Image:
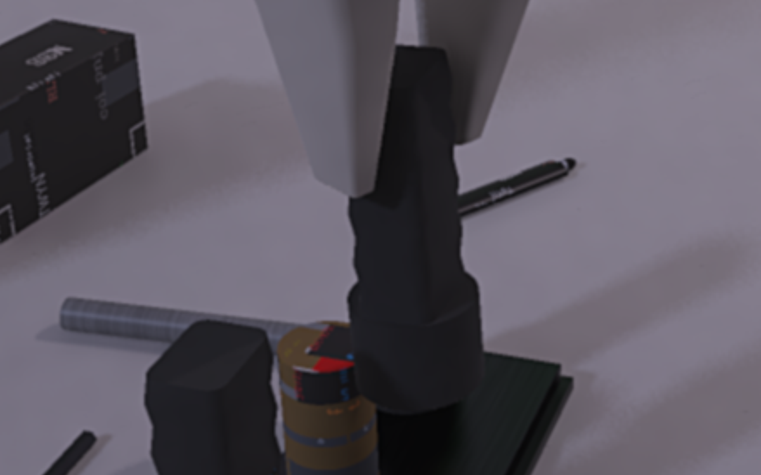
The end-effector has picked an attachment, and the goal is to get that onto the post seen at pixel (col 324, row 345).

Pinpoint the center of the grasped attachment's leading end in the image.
(420, 375)
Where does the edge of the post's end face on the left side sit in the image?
(276, 348)
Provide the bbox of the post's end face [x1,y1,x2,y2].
[276, 320, 372, 372]
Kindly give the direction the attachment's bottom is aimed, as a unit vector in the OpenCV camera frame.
[0.02, 0.90, 0.43]
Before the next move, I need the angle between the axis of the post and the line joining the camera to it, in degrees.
57.3
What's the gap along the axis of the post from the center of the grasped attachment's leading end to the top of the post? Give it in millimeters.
1.7 mm
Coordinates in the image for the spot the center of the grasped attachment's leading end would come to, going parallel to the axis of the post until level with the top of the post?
(420, 380)
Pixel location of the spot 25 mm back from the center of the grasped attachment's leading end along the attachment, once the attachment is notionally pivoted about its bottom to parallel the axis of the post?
(418, 288)
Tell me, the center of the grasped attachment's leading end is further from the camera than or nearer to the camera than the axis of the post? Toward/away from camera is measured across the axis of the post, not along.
Nearer
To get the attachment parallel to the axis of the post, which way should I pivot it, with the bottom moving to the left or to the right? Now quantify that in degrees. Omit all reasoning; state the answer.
2.7 degrees left
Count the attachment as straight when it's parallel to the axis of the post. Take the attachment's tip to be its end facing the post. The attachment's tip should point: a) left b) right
a
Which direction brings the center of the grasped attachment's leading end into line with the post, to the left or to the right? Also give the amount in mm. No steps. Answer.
23.6 mm left
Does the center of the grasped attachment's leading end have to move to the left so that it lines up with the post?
Yes
